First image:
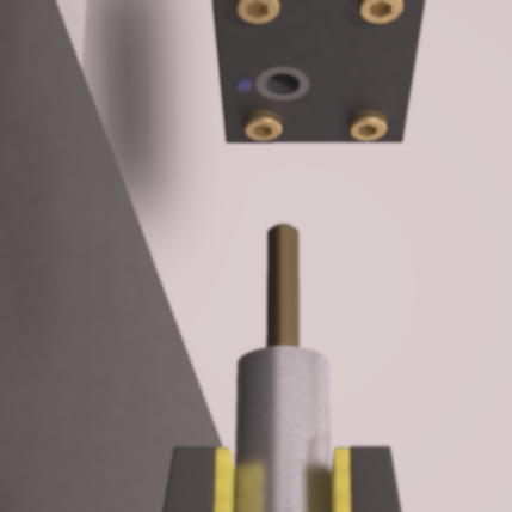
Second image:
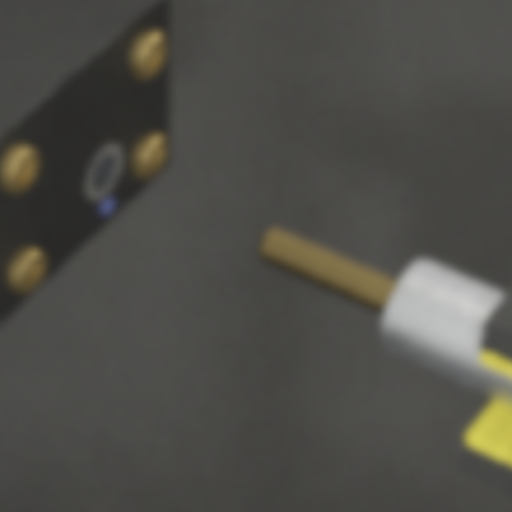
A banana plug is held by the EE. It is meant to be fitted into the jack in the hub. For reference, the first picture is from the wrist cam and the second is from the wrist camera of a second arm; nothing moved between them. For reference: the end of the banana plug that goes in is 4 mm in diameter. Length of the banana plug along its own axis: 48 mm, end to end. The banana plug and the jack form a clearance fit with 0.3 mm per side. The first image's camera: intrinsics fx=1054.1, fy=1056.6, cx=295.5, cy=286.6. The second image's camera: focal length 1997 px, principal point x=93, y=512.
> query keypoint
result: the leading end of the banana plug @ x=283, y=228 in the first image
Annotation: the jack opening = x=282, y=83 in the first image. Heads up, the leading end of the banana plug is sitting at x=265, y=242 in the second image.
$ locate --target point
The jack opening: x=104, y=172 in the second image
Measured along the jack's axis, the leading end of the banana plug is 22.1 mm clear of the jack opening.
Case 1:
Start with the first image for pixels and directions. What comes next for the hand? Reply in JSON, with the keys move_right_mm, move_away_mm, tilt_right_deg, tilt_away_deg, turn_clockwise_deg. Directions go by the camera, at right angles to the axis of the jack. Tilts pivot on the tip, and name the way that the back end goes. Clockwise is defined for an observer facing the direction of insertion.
{"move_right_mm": -0.1, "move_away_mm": -0.1, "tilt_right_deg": 0, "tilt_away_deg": 0, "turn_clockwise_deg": 0}
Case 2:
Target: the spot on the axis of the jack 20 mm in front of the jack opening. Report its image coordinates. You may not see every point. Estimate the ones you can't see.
x=282, y=214
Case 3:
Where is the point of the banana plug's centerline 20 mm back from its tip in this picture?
x=283, y=380
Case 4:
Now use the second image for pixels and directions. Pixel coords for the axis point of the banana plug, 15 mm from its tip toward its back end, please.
x=382, y=294
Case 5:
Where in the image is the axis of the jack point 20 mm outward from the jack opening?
x=249, y=236
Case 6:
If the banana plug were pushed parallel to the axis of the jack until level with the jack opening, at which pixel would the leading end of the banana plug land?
x=104, y=171
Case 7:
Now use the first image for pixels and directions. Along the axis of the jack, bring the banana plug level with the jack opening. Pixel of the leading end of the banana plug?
x=283, y=84
